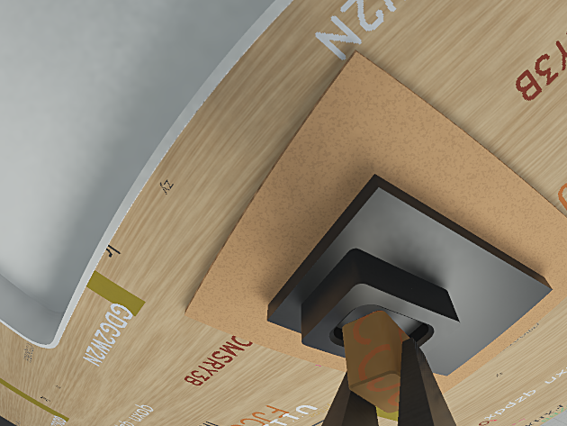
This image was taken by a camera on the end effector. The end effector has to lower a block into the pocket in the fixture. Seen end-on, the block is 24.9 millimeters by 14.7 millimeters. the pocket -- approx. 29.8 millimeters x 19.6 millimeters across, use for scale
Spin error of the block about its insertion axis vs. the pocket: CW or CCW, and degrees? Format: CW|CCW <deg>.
CW 24
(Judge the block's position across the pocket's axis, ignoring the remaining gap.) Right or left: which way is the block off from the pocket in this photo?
It's off to the left.
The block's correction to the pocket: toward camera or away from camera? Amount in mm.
Away from camera, 2.2 mm.
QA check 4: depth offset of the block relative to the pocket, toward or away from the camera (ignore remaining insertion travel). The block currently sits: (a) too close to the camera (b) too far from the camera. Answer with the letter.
a
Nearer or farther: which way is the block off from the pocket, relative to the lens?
Nearer
